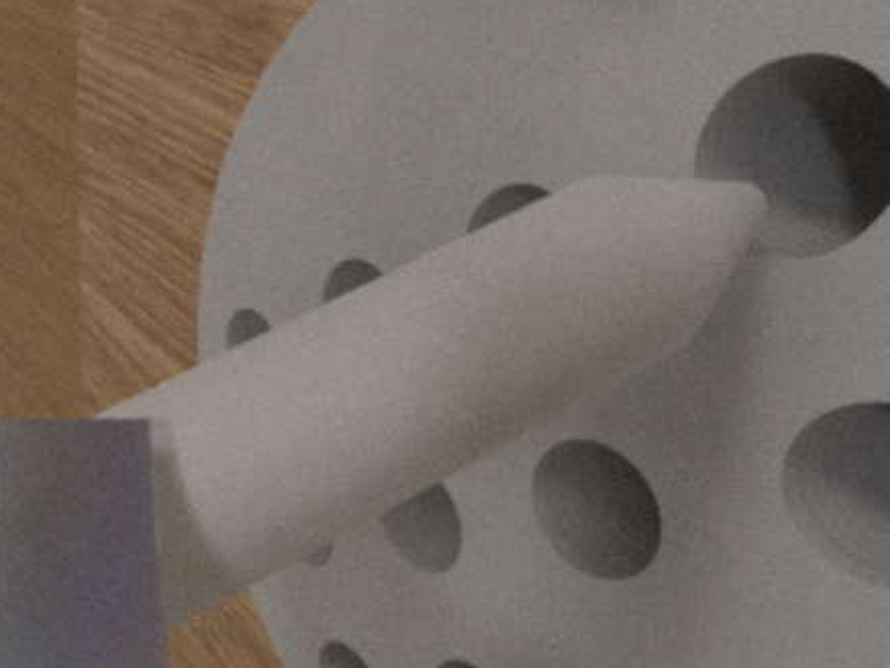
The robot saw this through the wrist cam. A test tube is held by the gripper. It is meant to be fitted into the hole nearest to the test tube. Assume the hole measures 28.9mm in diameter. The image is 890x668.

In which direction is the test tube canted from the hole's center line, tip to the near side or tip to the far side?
Near side
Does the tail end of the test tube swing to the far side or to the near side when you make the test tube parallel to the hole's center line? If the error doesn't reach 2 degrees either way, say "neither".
Near side
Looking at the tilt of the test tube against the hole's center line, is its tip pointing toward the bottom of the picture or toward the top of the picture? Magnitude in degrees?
Up, 10 degrees
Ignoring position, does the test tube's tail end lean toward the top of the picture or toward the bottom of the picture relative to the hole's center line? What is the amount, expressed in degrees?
Down, 10 degrees
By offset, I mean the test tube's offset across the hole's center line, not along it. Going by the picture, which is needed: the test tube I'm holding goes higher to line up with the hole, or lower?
higher
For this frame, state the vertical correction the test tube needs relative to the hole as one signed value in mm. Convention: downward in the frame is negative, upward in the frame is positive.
+4.5 mm
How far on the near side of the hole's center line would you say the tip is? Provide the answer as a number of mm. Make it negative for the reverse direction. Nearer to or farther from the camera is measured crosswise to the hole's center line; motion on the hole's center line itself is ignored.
-5.5
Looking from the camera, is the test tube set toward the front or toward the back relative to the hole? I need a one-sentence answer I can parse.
It is set toward the back.
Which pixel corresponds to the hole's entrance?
x=791, y=160
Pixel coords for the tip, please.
x=743, y=204
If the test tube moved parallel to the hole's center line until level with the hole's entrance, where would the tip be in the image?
x=758, y=201
